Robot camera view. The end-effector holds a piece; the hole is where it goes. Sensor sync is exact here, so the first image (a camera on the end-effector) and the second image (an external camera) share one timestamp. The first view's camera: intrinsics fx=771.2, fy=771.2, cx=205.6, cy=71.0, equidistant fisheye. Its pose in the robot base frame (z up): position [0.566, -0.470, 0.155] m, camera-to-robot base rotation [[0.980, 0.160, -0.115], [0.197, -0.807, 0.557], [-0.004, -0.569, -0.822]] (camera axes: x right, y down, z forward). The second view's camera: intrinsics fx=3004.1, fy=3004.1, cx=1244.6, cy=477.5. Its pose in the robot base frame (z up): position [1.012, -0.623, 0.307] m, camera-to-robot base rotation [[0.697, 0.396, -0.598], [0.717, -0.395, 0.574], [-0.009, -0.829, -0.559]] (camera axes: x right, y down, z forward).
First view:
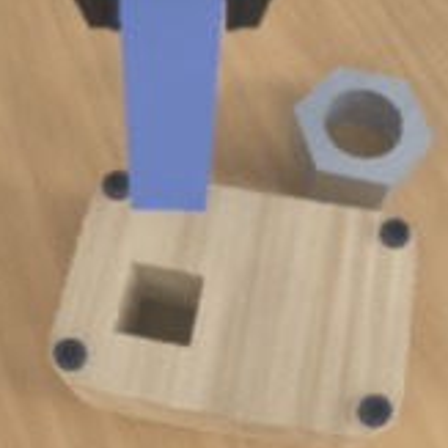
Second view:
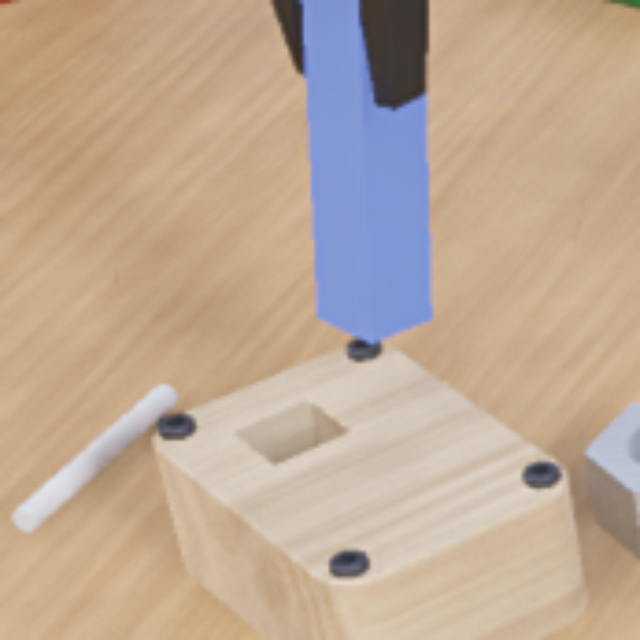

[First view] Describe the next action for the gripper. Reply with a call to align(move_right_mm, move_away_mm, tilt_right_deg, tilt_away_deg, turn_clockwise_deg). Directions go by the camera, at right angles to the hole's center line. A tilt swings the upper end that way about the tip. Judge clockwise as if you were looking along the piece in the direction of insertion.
align(-5.5, -21.1, -4, -7, 11)
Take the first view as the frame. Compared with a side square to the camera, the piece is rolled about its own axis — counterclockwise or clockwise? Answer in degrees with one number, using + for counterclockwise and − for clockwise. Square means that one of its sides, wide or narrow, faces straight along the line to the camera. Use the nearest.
-1
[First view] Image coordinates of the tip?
(169,179)
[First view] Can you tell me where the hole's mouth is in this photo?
(159,302)
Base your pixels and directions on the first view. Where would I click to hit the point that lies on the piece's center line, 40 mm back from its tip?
(171,40)
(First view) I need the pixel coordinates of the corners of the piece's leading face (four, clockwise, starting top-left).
(134,149), (205,151), (205,211), (130,209)
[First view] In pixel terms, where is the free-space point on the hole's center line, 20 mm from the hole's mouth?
(153,270)
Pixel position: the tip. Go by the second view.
(374,318)
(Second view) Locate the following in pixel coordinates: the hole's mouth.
(291,431)
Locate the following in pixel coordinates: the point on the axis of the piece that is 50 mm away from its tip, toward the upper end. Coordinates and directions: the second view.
(365,72)
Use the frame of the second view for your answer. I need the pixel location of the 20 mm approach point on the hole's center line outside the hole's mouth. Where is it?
(271,340)
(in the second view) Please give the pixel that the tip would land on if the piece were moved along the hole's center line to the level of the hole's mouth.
(387,383)
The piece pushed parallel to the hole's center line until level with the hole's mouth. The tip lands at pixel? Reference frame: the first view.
(172,209)
